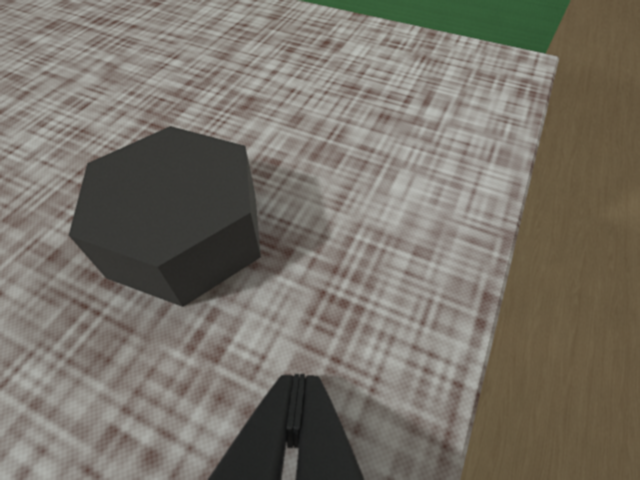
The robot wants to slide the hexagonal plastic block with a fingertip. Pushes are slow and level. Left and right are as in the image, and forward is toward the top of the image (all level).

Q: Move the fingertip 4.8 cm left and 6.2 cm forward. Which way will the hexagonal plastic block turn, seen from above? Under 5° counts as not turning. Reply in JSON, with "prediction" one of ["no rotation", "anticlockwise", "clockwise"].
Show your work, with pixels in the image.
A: The push goes from [299, 382] to [205, 253].
In the image, it goes mostly up.
The center of mass is at [176, 211]. Projected to the push's height, it's at [183, 226].
The push's line passes through the center of mass.
Pushing up, through the center of mass, slides it with almost no turn.
Answer: {"prediction": "no rotation"}
